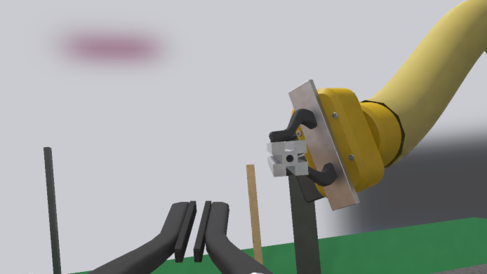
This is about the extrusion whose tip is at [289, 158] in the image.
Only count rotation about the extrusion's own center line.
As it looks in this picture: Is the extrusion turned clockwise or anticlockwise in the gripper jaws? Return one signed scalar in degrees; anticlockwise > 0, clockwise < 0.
-16

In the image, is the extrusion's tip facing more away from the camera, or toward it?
Toward

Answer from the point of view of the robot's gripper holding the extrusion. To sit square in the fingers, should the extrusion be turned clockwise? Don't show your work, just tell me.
Yes
